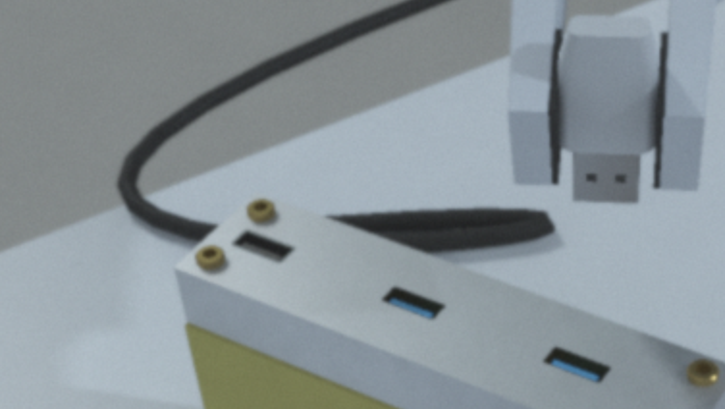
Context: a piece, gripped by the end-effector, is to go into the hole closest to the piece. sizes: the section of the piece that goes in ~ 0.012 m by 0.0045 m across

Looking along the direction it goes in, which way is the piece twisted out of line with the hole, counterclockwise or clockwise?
It's twisted 25° counterclockwise out of line.
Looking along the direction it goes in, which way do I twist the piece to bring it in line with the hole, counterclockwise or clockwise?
Twist it 25° clockwise.
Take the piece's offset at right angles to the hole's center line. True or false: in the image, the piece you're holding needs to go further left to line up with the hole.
True
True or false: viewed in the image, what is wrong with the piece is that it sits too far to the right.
True
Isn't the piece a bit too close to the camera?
No
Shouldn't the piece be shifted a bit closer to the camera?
Yes
